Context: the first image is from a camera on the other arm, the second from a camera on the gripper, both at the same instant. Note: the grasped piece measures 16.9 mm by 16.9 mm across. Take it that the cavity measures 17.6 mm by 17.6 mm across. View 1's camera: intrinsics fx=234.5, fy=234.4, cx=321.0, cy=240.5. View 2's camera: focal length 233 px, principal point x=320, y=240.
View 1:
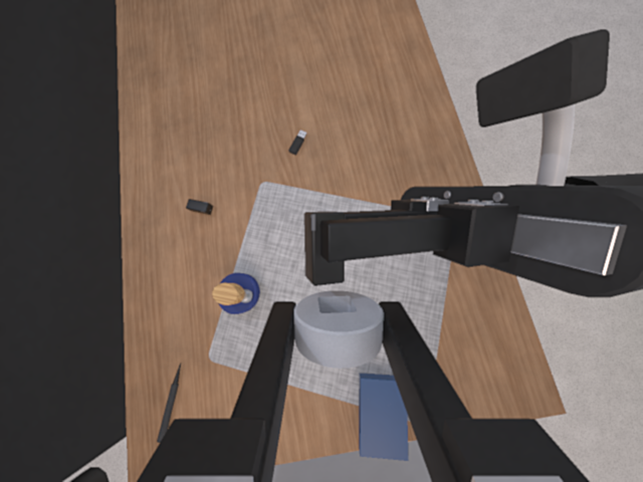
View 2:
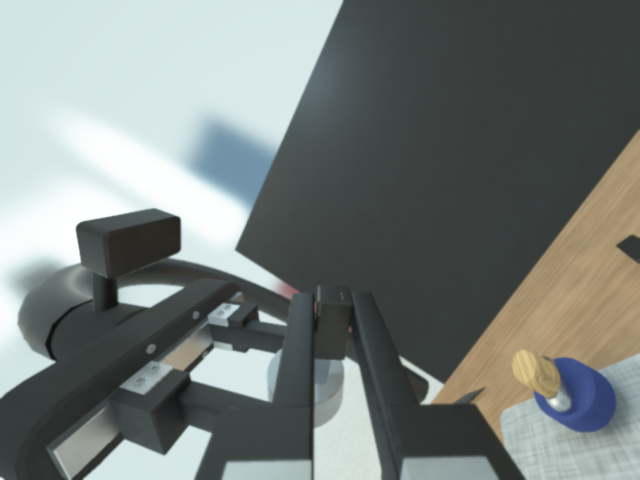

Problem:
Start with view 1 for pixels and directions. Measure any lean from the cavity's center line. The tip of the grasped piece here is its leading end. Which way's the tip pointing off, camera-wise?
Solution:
Toward the camera.

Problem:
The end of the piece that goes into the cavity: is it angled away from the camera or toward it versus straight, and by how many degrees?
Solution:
Toward the camera, 3°

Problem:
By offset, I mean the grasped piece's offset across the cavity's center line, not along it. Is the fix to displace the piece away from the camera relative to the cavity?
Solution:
No

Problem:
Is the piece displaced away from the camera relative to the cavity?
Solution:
Yes

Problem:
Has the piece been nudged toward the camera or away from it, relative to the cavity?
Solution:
Away from it

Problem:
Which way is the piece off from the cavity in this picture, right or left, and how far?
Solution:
Left, 6.2 mm
